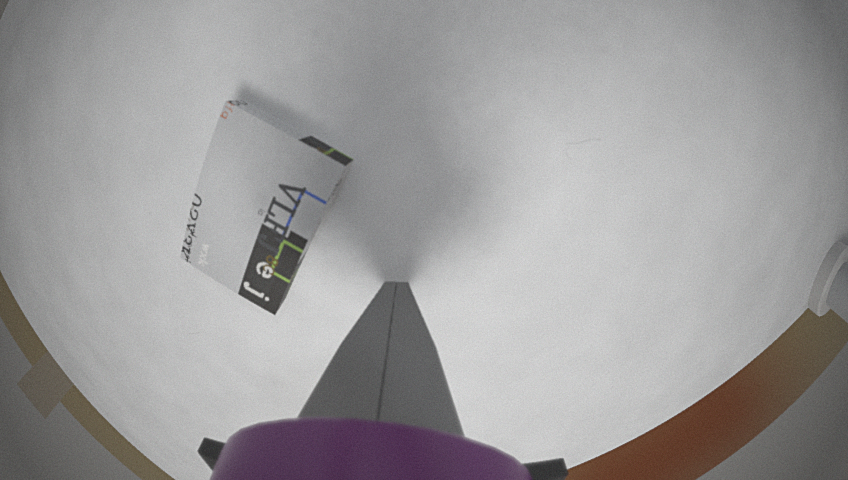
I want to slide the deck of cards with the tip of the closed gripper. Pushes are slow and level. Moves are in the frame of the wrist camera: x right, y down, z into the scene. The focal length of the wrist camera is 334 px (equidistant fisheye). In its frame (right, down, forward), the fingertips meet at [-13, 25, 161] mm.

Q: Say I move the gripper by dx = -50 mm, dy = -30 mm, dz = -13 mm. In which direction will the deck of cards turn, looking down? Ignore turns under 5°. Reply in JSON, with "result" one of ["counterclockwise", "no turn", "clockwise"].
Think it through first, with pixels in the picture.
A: The push goes from [396, 290] to [289, 229].
In the picture, it goes mostly left.
The center of mass is at [254, 211].
The push's line passes through the center of mass.
Pushing left, through the center of mass, slides it with almost no turn.
Answer: {"result": "no turn"}

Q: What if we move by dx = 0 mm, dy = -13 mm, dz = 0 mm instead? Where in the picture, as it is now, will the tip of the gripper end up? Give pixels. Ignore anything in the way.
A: [396, 263]
